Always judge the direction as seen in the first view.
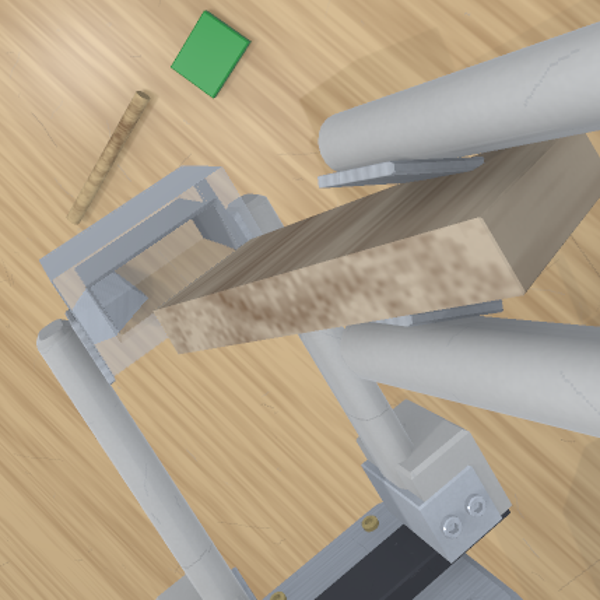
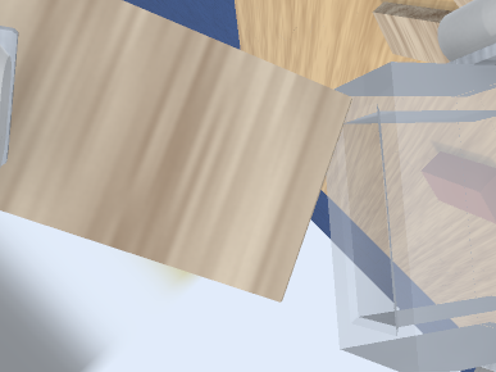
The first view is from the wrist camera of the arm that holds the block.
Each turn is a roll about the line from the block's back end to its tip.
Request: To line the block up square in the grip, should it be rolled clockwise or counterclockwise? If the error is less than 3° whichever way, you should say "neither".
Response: clockwise
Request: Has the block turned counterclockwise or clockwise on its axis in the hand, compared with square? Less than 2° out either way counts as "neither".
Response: counterclockwise
